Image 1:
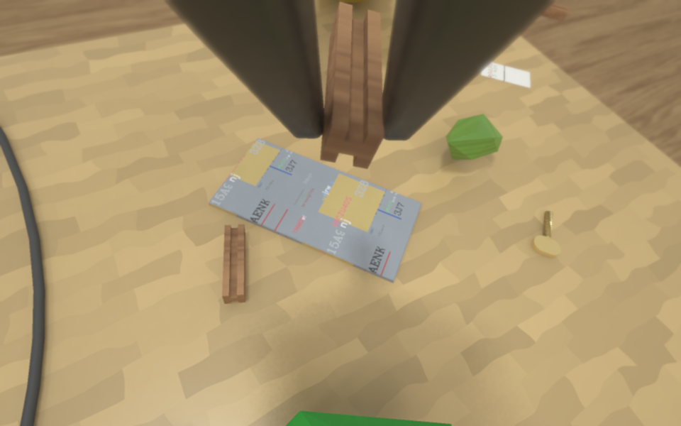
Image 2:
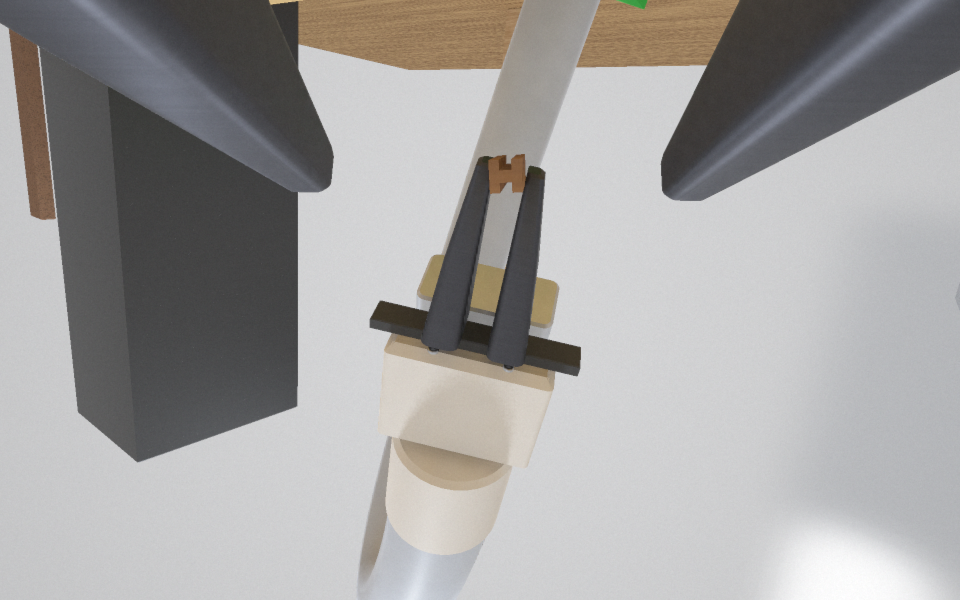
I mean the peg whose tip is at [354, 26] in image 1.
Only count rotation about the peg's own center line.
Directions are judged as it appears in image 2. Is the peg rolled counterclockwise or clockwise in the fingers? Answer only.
Counterclockwise
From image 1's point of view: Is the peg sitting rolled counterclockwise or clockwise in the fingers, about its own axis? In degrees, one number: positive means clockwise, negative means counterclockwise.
15
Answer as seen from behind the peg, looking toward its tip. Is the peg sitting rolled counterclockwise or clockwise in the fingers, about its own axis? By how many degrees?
Clockwise, 15°
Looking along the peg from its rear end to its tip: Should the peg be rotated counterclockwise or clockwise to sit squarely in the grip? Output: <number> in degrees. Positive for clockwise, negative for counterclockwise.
-15
